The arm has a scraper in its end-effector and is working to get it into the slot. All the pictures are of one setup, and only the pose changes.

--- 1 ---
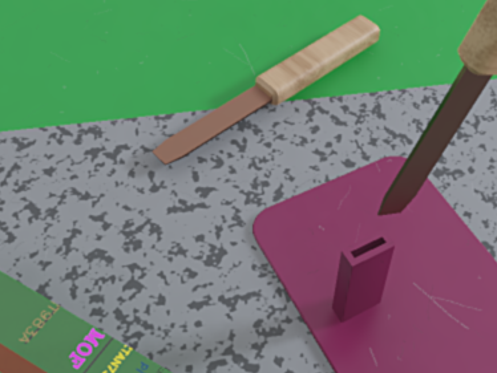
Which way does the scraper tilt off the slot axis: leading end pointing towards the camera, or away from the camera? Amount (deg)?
14° towards
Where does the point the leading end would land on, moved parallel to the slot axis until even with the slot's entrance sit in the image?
(377, 263)

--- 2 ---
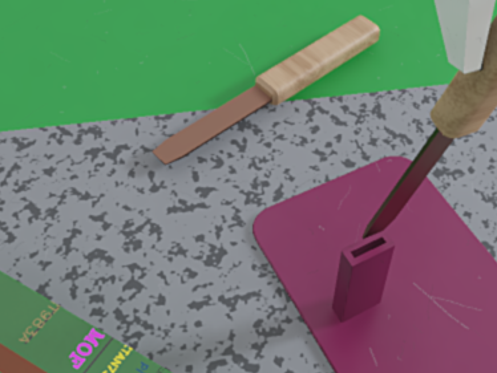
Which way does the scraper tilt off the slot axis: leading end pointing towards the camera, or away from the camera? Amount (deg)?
4° towards
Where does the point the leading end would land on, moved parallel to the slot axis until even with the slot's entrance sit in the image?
(370, 242)

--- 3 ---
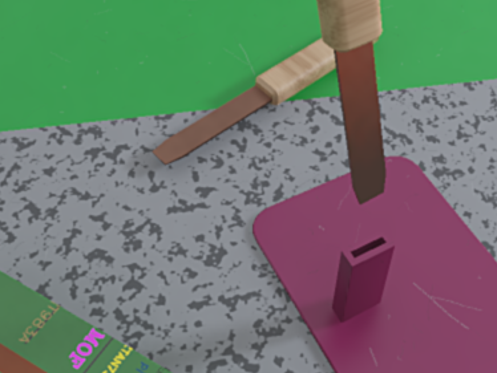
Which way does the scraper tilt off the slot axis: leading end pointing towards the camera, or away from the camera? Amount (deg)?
8° towards
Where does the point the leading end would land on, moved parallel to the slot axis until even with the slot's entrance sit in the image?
(362, 244)

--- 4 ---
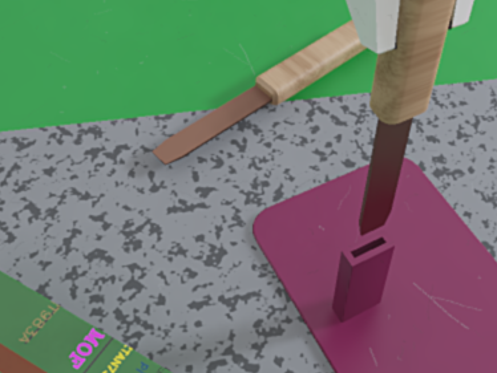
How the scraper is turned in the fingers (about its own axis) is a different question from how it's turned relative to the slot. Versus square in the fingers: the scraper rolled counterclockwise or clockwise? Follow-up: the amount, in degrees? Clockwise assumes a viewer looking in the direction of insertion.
0°
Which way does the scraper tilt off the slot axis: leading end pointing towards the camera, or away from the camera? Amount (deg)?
0°
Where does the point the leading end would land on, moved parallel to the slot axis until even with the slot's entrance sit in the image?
(368, 247)

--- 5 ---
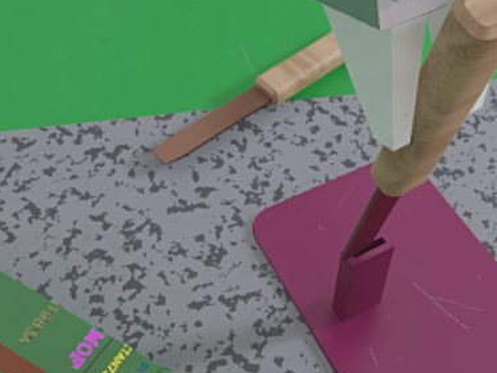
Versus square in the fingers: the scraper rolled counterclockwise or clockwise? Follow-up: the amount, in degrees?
0°
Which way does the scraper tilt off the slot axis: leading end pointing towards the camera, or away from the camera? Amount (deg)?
9° away
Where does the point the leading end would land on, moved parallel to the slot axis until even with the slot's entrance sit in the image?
(353, 256)

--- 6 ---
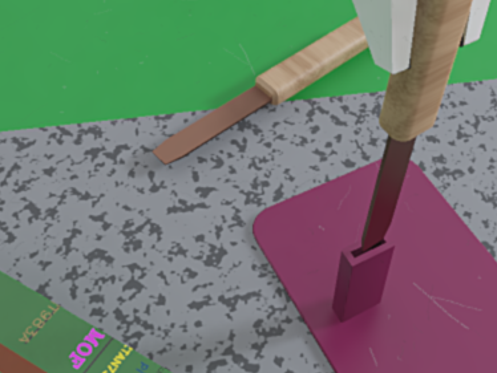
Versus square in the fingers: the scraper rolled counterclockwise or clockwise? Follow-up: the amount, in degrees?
6° counterclockwise
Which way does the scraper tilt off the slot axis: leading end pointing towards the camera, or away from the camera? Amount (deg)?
2° towards
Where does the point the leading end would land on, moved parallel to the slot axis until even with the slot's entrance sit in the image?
(371, 250)

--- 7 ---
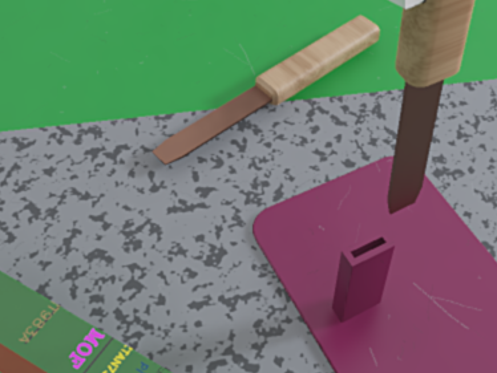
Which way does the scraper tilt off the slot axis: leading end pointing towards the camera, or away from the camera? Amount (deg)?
1° away
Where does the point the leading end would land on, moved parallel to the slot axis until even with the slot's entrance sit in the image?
(388, 262)

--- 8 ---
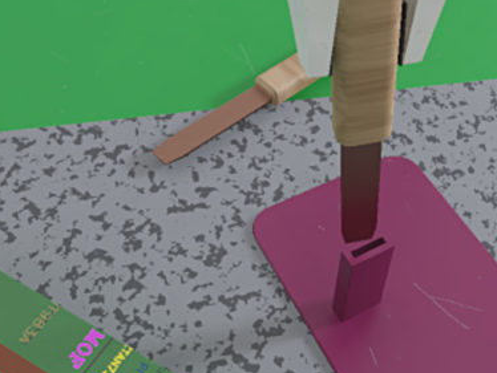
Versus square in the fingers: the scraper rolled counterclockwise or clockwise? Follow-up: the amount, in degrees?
6° clockwise
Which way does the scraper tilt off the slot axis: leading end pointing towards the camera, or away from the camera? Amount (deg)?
4° away
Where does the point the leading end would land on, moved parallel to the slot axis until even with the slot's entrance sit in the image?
(356, 250)
